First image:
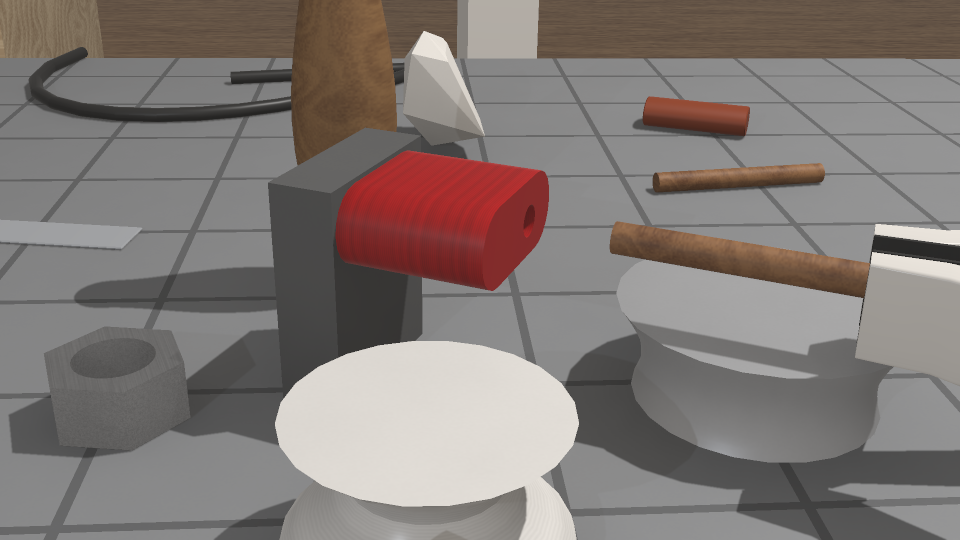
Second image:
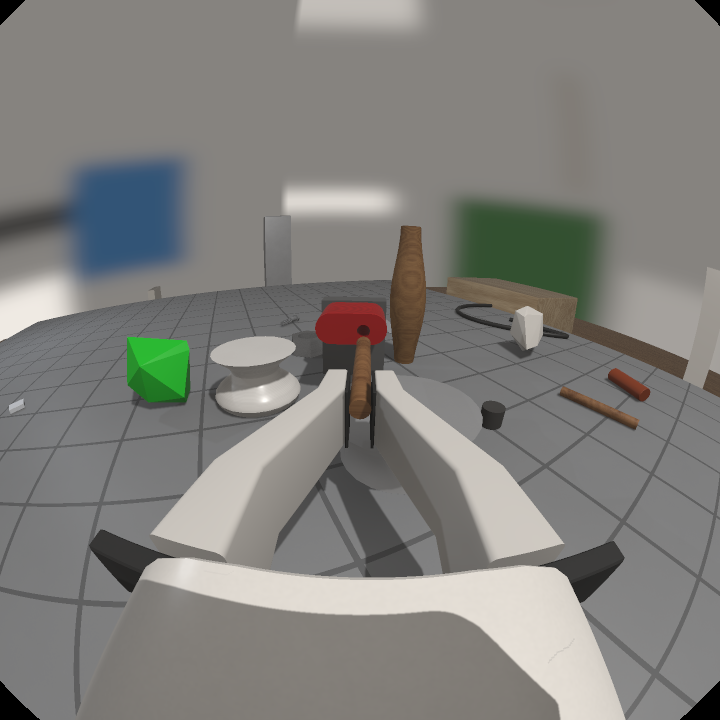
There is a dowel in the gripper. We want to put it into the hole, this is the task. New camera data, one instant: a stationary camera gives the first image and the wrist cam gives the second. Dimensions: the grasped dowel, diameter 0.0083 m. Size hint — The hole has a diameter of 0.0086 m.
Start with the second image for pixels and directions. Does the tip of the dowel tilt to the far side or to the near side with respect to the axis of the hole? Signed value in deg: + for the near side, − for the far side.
0

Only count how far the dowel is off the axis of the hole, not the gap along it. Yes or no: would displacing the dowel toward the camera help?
Yes
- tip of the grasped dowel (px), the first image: (614, 237)
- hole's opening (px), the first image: (529, 220)
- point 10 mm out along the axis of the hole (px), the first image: (566, 227)
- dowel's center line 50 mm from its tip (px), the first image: (819, 272)
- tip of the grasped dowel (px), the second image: (363, 343)
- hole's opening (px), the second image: (363, 331)
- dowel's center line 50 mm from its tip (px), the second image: (361, 380)
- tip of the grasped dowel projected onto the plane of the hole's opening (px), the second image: (364, 332)
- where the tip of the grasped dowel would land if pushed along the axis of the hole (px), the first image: (529, 223)
